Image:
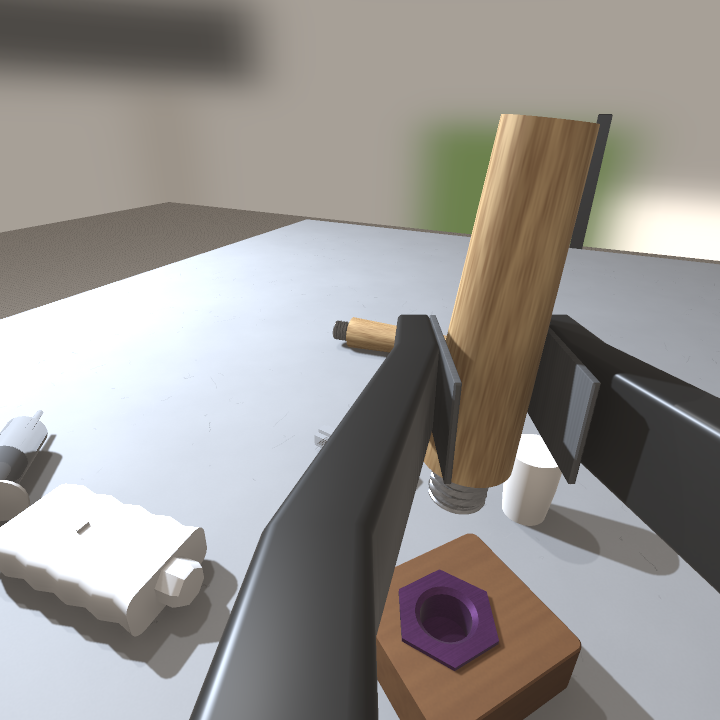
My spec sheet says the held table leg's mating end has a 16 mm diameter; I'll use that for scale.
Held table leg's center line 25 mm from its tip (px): [474, 418]
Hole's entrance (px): [446, 613]
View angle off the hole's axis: 37 deg
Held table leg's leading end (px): [455, 495]
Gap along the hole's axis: 51 mm
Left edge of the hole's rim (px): [420, 606]
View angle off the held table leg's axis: 50 deg
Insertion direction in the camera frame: [-0.02, 0.89, 0.45]
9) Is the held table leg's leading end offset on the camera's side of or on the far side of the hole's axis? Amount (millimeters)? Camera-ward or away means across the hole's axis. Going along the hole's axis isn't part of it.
2 mm to the camera's side
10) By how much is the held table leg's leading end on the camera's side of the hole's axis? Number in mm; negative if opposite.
2
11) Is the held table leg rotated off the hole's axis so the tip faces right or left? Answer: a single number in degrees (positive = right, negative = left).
-4
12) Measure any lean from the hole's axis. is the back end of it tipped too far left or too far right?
right
